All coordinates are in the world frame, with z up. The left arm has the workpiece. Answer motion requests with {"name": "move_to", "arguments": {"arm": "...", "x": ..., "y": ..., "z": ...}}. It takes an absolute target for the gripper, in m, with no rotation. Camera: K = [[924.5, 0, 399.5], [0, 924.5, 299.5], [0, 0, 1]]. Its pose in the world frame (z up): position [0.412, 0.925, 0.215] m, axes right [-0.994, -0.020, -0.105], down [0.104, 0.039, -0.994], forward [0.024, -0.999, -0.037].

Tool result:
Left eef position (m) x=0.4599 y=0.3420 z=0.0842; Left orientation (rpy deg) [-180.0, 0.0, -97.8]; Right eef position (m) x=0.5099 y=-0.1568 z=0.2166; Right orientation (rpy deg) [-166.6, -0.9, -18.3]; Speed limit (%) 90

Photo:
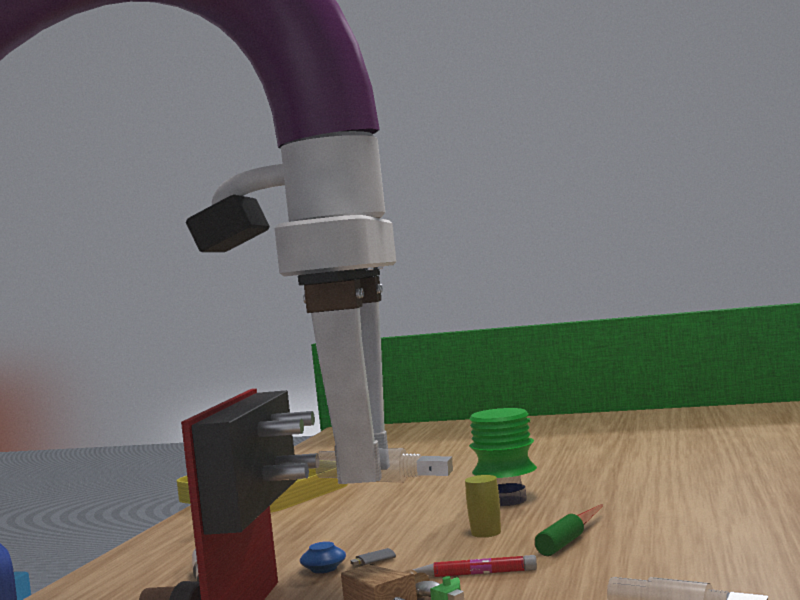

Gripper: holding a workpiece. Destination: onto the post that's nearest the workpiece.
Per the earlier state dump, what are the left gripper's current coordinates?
x=0.4599 y=0.3420 z=0.0842
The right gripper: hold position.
{"name": "move_to", "arguments": {"arm": "right", "x": 0.5099, "y": -0.1568, "z": 0.2166}}
